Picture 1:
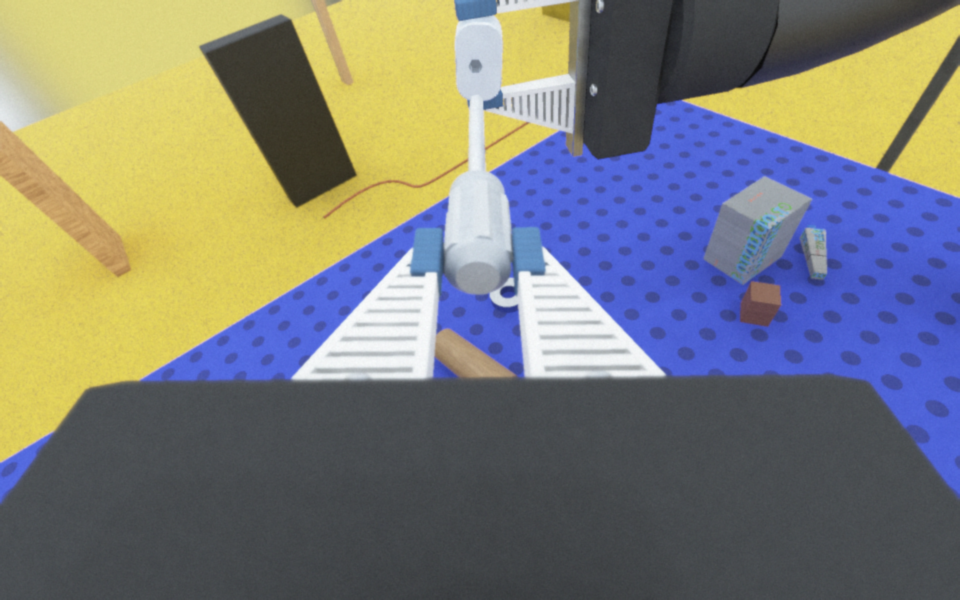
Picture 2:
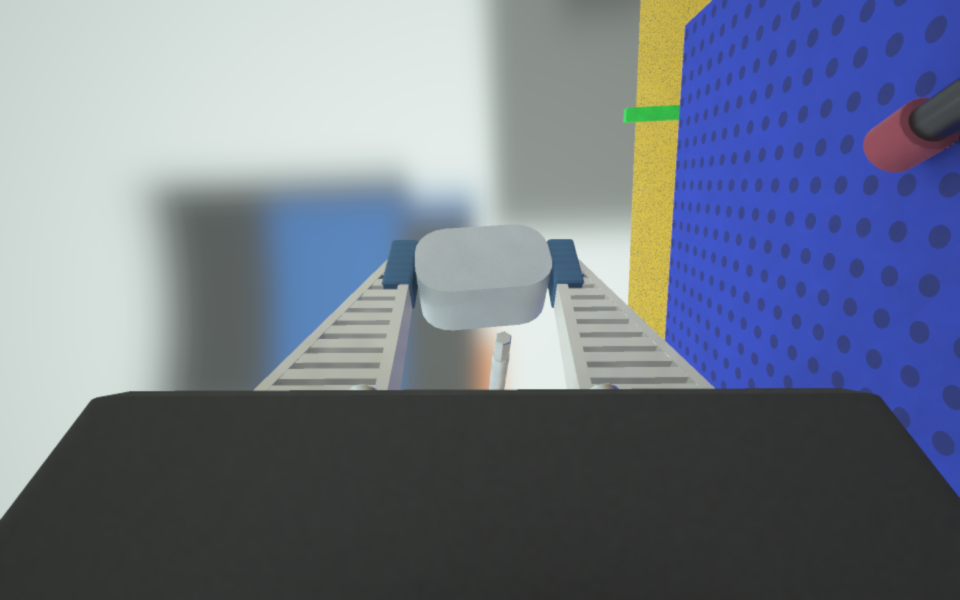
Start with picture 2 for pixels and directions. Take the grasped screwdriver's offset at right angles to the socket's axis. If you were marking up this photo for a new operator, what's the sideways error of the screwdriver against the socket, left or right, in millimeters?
Right, 6.2 mm
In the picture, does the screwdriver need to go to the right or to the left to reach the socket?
It needs to go to the left.
